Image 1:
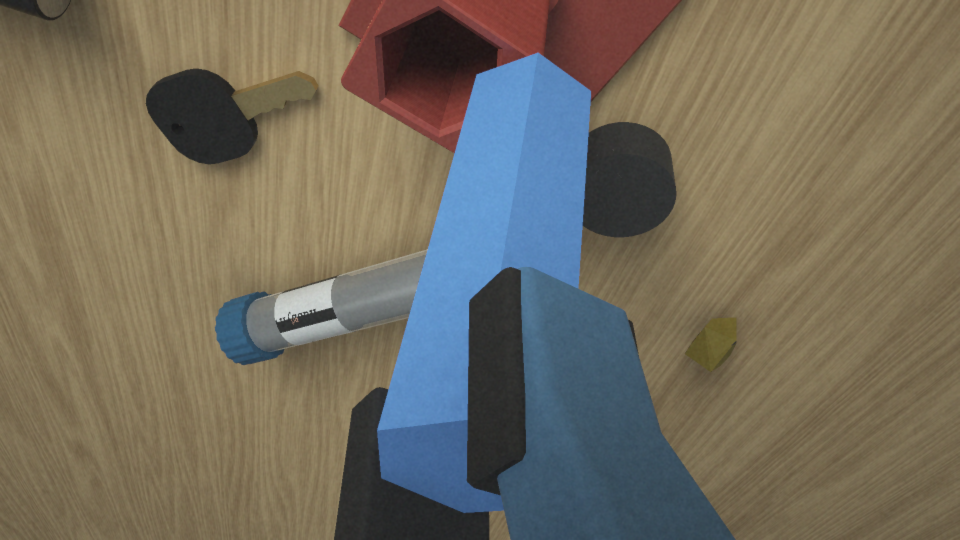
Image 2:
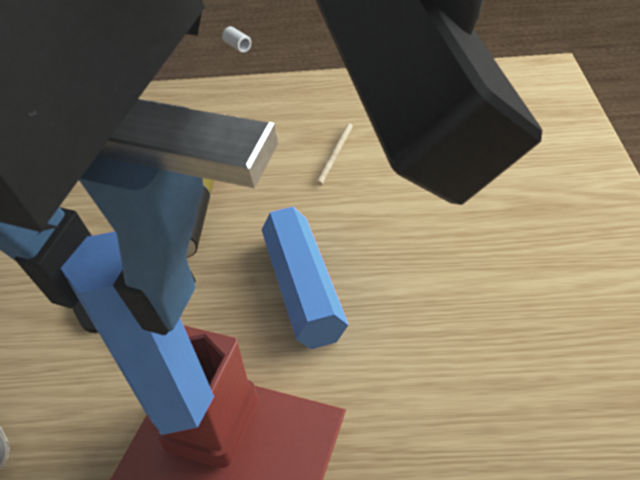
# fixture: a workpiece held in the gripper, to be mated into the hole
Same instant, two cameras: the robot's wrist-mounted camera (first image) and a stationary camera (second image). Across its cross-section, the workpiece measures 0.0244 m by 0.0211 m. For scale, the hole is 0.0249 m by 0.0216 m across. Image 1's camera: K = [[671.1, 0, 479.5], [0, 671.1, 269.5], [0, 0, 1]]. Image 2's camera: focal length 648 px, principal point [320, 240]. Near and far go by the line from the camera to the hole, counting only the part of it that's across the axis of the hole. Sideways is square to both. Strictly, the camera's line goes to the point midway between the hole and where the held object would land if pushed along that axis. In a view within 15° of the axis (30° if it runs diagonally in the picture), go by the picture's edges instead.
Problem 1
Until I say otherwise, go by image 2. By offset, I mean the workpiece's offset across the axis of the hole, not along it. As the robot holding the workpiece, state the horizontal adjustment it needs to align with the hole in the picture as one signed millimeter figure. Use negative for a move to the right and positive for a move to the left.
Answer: -8 mm
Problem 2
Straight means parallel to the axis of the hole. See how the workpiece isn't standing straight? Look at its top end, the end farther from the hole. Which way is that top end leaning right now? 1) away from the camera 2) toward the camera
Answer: 1
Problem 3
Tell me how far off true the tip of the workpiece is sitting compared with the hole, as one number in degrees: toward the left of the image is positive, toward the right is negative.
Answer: -2°
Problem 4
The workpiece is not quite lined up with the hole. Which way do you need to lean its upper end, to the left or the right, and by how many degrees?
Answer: To the right, 2°
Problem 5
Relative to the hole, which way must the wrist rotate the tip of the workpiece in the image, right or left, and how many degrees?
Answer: Left, 2 degrees
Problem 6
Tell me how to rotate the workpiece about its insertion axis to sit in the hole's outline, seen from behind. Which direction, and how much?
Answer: Counterclockwise, 2 degrees
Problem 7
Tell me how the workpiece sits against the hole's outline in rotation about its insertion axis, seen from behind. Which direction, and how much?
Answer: Clockwise, 2 degrees
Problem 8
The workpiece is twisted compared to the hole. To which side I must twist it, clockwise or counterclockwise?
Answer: Counterclockwise
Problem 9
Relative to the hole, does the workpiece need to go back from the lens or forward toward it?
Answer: Back from the lens, 16 mm.
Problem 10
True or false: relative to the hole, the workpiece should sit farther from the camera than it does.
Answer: True
